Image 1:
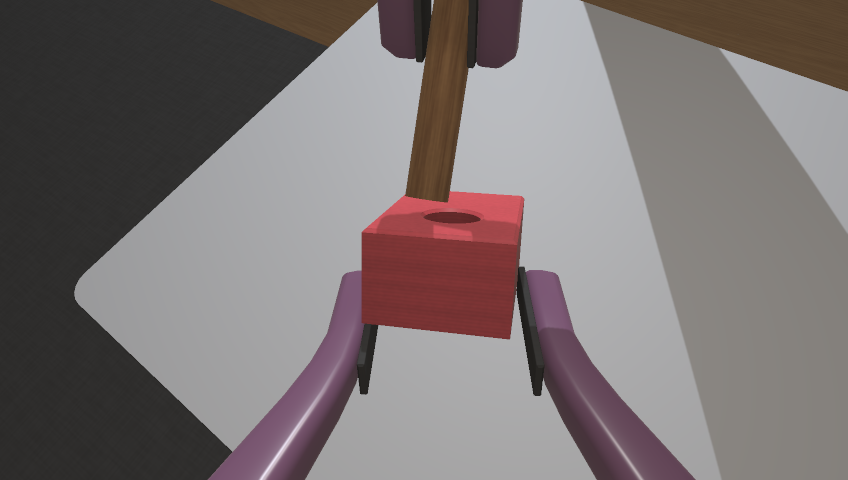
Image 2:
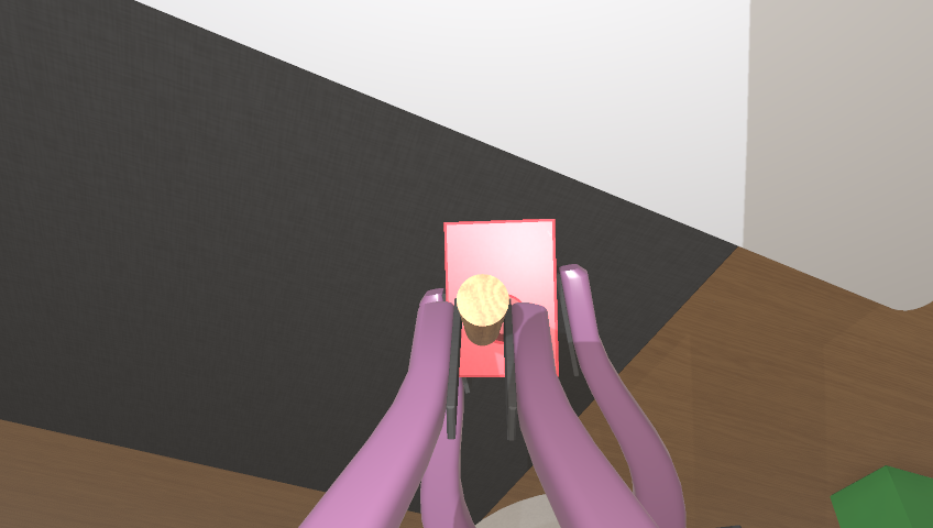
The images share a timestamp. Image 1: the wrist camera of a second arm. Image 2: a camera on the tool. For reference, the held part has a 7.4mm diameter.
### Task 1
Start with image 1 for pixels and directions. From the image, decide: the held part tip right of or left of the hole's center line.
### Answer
Left
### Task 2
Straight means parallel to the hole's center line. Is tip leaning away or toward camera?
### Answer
toward
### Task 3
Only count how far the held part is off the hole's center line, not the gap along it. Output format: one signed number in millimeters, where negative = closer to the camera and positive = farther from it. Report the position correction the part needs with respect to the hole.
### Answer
0.9
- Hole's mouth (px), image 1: (452, 215)
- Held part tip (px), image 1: (426, 199)
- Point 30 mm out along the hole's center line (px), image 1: (460, 30)
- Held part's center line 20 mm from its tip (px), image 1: (444, 79)
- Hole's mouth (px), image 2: (503, 318)
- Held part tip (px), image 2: (482, 328)
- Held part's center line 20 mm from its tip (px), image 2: (482, 318)
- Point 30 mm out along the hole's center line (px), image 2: (494, 336)
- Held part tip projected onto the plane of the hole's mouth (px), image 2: (483, 326)
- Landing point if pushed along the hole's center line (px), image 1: (426, 215)
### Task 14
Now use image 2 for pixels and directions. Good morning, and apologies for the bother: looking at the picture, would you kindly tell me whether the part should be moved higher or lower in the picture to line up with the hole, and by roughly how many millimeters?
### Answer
Higher, by 1.8 mm
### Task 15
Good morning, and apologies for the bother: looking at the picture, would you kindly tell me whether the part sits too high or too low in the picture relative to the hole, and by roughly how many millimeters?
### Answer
Too low, by 1.8 mm
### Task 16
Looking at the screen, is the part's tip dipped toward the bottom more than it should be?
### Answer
Yes
